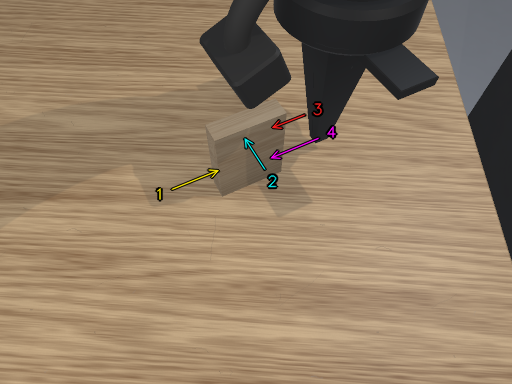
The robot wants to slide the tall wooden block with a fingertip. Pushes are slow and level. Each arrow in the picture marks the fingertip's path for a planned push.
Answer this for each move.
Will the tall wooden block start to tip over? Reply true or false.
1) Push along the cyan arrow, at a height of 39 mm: true
